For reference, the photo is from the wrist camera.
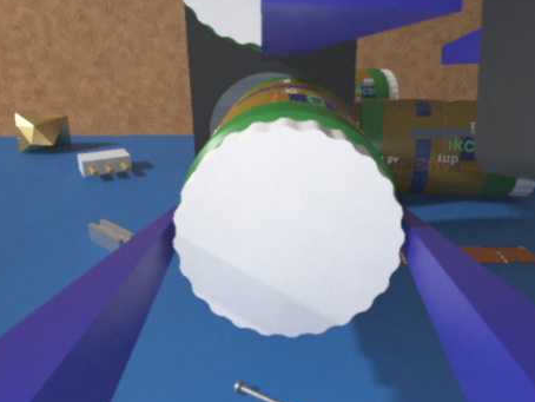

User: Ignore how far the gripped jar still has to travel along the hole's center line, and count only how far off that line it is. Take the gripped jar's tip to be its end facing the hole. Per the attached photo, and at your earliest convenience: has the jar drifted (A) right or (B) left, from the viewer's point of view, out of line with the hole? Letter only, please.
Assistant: A
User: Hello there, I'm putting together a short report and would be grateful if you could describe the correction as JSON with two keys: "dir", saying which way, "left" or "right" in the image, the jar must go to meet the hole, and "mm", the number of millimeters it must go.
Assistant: {"dir": "left", "mm": 10.4}
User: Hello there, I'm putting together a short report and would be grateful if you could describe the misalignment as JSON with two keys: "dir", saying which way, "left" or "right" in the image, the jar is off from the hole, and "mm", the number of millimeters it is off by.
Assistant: {"dir": "right", "mm": 10.4}
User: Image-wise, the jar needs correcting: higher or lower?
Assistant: Lower
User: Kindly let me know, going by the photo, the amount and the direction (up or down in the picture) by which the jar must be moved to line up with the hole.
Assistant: Down, 5.9 mm
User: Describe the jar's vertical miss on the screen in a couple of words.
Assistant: Too far up
